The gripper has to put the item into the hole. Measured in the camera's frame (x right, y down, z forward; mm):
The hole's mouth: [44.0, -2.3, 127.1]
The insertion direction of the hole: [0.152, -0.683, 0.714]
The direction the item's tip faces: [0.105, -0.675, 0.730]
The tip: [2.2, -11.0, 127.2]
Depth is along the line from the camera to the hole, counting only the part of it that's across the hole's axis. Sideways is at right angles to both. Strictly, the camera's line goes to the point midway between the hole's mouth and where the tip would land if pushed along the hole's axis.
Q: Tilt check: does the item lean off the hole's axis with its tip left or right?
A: Left
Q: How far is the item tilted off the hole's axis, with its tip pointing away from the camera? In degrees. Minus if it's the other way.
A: 1
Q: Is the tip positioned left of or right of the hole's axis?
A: Left
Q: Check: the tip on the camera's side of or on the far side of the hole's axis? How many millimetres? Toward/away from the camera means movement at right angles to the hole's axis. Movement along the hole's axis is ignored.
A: Camera's side, 10 mm
